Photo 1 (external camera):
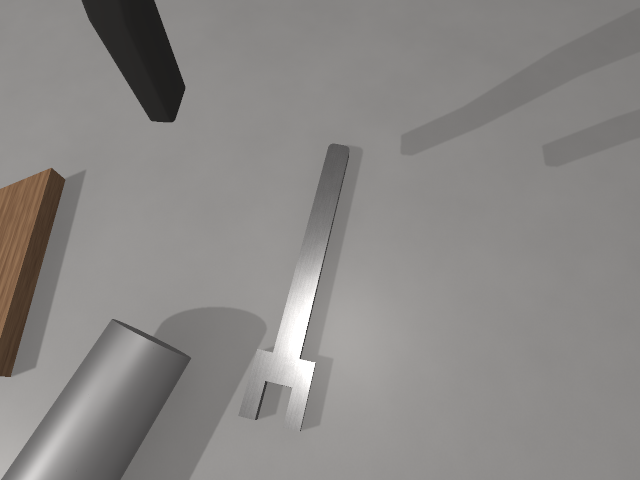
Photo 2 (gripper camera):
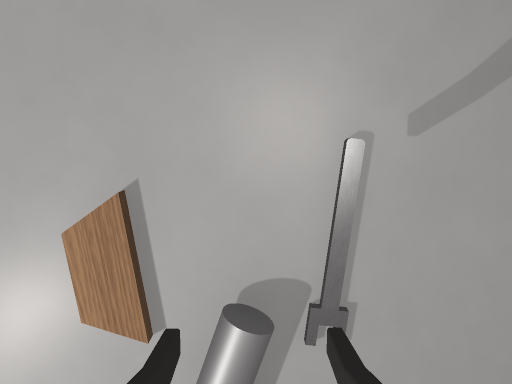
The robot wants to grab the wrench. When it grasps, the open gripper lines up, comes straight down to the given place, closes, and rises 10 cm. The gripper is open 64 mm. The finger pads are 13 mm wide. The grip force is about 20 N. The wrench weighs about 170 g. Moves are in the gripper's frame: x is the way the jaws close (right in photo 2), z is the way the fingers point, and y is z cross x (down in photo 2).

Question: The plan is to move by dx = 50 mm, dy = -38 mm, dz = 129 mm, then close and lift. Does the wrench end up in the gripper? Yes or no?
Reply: Yes

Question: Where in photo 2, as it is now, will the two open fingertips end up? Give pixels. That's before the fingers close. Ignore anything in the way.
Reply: (276, 203) and (359, 202)
